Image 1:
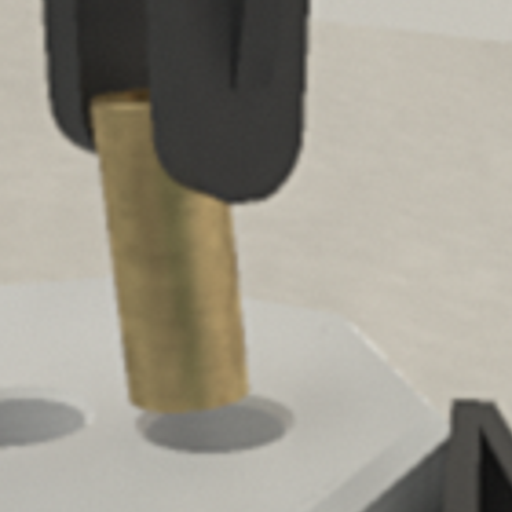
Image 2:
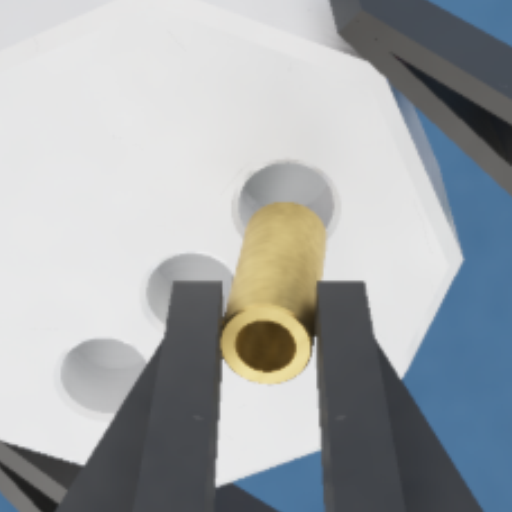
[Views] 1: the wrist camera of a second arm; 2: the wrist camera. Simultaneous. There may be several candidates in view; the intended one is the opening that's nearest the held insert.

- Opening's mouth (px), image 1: [215, 421]
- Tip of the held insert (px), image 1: [189, 393]
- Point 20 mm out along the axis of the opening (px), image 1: [204, 170]
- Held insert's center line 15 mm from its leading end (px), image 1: [167, 200]
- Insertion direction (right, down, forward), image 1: [-0.04, 0.90, 0.44]
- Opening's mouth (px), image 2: [286, 209]
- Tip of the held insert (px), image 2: [285, 238]
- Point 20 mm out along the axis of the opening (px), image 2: [288, 298]
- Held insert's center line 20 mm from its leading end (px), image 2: [268, 332]
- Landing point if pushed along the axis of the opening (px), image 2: [285, 226]
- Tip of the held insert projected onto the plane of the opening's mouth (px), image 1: [191, 428]
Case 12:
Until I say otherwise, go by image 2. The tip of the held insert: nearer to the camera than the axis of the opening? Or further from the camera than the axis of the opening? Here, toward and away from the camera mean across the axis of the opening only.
Further
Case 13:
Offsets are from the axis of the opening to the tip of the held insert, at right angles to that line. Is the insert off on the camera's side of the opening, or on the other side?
the other side
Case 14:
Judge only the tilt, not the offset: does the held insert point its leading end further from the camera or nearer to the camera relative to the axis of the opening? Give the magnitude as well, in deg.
0.0°
